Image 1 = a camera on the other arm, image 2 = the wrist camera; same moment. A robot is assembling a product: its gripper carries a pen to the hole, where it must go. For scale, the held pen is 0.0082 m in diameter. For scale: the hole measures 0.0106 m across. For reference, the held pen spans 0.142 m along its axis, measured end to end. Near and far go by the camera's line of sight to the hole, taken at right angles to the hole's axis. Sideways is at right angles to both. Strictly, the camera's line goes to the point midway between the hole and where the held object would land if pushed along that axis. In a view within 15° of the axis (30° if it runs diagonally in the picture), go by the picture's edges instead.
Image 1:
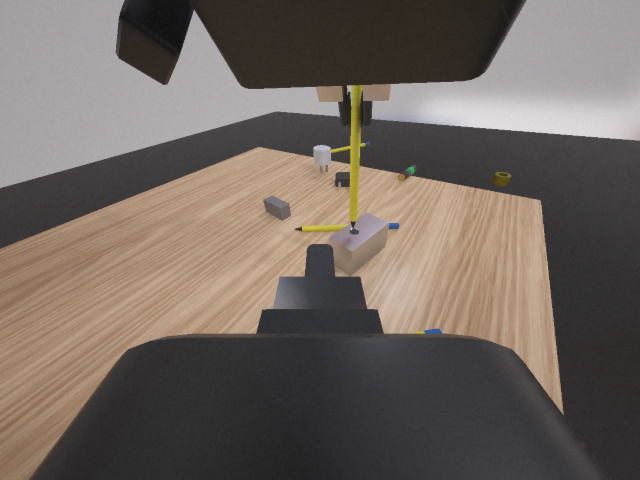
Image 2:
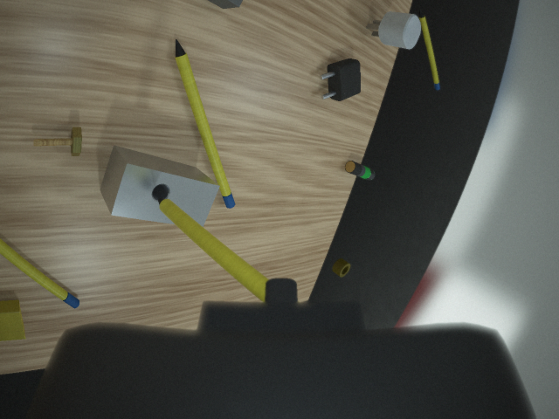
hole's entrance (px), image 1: (354, 231)
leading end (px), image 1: (352, 228)
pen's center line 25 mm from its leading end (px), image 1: (353, 207)
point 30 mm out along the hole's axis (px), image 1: (355, 207)
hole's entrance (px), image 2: (160, 193)
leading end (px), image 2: (157, 198)
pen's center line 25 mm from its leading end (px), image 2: (177, 215)
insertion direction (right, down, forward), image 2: [-0.63, -0.44, 0.64]
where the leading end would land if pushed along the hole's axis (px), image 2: (154, 193)
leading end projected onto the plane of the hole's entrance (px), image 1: (352, 233)
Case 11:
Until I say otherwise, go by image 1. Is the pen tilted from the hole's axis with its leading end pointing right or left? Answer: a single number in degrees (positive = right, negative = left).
1
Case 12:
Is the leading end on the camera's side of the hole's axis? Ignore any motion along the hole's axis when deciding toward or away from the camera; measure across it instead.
yes
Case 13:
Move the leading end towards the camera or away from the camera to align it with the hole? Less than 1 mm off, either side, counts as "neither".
away
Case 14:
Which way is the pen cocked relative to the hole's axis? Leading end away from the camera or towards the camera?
towards
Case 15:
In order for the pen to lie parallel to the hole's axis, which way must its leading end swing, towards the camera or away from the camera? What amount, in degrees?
5° away
